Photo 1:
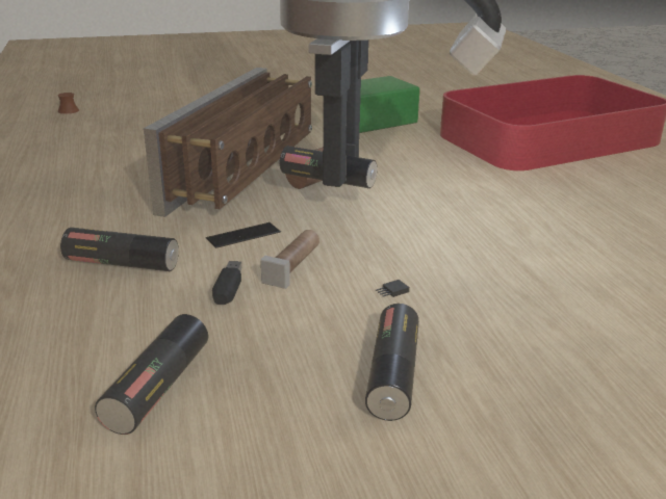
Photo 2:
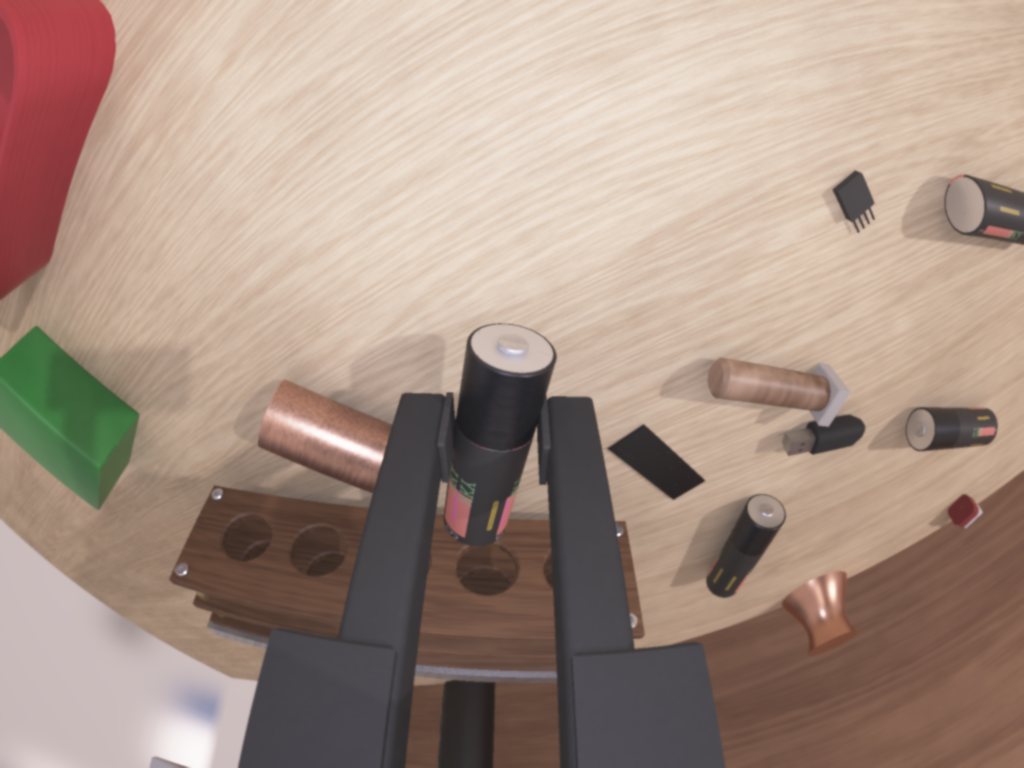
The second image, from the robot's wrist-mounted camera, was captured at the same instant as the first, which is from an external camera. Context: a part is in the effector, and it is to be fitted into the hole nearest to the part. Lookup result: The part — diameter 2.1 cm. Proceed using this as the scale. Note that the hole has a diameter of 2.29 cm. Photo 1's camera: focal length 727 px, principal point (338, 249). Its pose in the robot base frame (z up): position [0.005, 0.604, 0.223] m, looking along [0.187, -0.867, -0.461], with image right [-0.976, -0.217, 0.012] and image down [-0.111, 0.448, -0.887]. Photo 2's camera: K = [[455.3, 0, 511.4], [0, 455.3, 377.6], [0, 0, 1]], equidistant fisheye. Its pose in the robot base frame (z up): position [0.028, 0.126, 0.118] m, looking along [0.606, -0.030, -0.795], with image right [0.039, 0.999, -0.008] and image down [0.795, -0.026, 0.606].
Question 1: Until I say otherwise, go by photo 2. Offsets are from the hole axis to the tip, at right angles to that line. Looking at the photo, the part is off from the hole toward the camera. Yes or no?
No
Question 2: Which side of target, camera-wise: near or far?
Far.
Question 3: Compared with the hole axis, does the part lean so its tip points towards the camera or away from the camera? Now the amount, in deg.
Away, 1 degree
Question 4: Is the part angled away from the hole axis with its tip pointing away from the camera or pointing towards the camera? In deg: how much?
Away, 1 degree
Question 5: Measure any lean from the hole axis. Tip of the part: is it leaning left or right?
Left.
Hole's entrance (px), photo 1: (252, 152)
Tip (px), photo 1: (285, 159)
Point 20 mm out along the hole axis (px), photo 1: (277, 156)
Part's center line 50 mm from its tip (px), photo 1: (346, 169)
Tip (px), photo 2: (474, 520)
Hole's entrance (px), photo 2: (486, 566)
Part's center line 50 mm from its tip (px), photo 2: (498, 410)
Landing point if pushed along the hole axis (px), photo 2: (474, 557)
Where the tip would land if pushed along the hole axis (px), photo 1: (255, 155)
